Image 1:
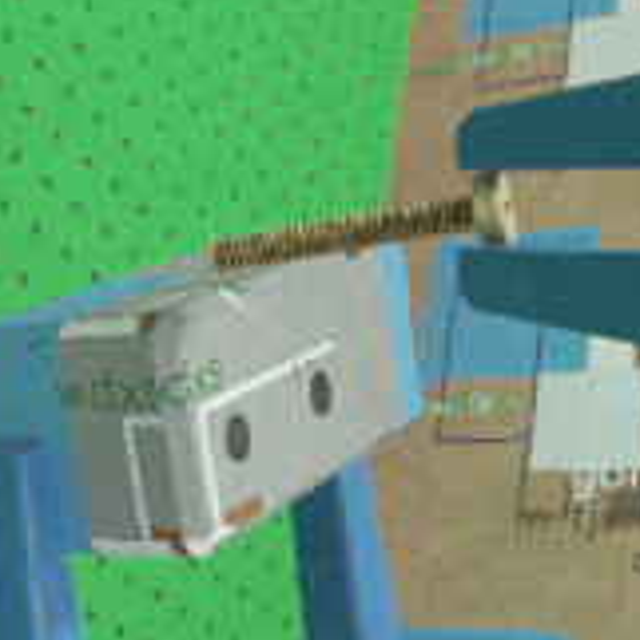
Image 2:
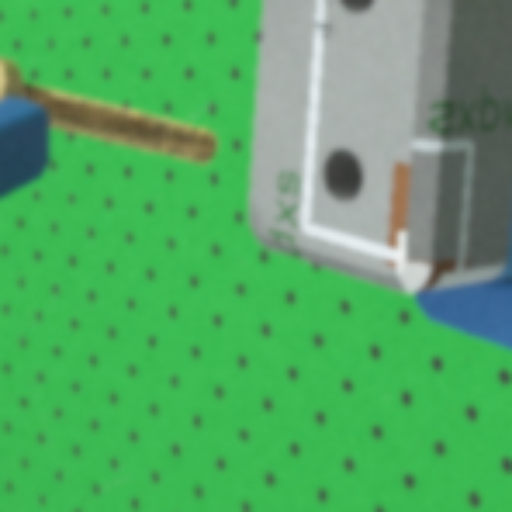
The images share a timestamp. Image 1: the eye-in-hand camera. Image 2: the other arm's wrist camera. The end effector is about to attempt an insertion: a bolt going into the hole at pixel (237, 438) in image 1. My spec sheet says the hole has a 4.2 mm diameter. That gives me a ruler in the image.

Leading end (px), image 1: (214, 257)
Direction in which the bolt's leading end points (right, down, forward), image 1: [-0.91, 0.17, 0.37]
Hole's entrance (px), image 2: (342, 175)
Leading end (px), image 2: (207, 147)
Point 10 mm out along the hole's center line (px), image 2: (248, 184)
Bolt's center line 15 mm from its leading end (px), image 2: (66, 112)
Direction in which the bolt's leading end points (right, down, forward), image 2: [0.79, 0.24, 0.56]
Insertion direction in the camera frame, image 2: [0.80, 0.01, 0.60]
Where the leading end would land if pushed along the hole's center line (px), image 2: (214, 147)
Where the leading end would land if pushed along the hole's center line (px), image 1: (206, 257)
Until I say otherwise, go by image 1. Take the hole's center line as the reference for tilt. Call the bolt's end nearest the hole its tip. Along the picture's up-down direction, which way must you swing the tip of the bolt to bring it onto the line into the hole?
Upward
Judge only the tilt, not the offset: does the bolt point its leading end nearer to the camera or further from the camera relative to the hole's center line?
Nearer
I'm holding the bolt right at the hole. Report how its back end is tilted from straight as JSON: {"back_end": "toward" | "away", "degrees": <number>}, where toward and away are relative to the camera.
{"back_end": "away", "degrees": 13}
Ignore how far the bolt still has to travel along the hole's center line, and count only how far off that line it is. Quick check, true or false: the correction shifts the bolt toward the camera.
False
